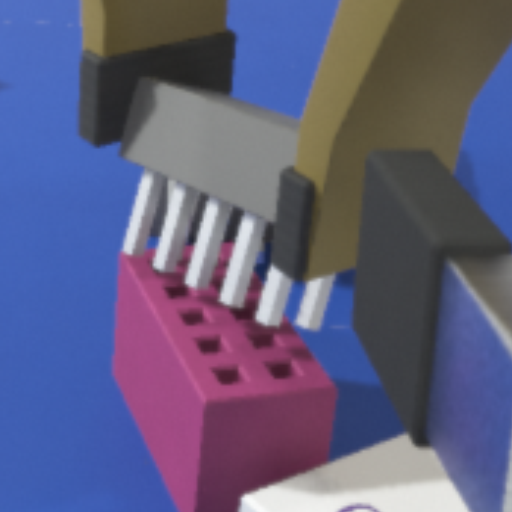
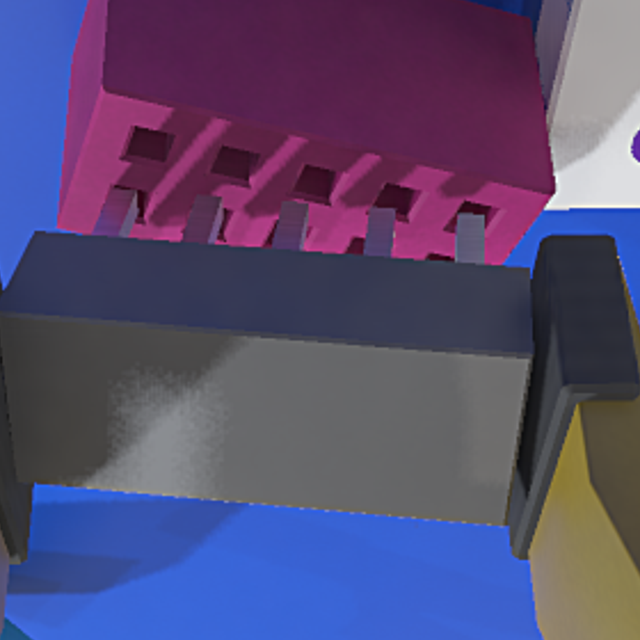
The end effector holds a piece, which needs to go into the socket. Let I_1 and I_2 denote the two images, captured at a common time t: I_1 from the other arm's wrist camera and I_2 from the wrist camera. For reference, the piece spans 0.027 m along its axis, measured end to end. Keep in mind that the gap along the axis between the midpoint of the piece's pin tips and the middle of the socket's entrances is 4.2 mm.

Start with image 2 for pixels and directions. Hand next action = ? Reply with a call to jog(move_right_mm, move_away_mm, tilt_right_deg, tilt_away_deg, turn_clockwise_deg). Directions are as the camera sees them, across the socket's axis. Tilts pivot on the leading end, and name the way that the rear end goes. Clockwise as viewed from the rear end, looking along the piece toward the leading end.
jog(0.9, -0.6, 7, 21, 19)

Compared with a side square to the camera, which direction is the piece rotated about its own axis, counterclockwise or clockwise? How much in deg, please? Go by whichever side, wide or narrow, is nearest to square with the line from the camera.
Counterclockwise, 9°

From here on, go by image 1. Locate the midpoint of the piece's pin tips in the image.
x=215, y=288

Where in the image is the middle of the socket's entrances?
x=220, y=313

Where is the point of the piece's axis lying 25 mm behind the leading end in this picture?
x=261, y=127

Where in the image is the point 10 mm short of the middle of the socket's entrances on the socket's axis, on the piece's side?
x=226, y=255

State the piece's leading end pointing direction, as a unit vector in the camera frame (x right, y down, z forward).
[-0.25, 0.95, 0.18]

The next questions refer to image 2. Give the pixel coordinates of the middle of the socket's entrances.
x=303, y=212

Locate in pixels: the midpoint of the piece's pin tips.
x=294, y=251

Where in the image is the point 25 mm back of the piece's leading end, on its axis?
x=260, y=407

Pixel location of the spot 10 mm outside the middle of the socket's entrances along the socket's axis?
x=305, y=296

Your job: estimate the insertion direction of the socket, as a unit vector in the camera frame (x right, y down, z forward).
[-0.01, -0.85, 0.53]

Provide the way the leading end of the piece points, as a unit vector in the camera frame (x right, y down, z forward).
[0.13, -0.60, 0.79]

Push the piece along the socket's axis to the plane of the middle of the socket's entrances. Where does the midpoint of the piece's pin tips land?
x=293, y=217

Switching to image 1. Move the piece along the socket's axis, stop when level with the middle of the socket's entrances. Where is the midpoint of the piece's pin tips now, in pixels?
x=213, y=312

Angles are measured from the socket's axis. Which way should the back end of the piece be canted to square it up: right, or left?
It should be canted left.

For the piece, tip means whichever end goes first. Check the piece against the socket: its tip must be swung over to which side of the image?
Right
